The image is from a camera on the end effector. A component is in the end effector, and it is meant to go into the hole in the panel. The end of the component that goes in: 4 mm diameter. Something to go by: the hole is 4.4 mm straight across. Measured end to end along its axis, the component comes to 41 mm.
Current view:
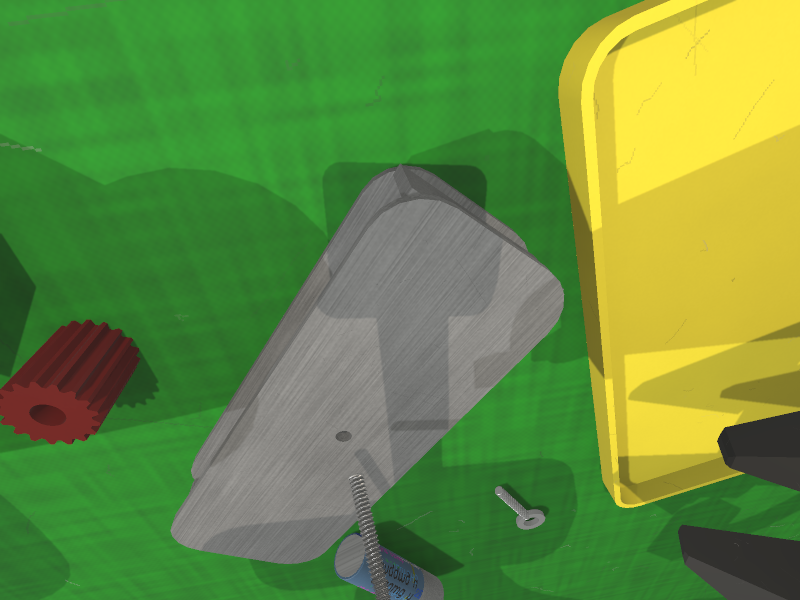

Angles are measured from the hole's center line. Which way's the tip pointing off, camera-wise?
Toward the camera.
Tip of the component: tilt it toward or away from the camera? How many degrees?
Away, 20.1°
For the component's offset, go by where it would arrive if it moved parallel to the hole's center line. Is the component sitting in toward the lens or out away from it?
out
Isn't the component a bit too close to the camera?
No
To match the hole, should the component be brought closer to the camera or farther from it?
Closer
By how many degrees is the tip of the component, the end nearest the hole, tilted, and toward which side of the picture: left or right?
11.3° to the left
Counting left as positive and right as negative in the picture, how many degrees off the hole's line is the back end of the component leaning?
-11.3°
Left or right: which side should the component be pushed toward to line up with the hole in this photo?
left
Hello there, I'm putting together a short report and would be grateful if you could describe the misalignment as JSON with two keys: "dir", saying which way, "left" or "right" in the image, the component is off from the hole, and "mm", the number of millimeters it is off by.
{"dir": "right", "mm": 2.8}
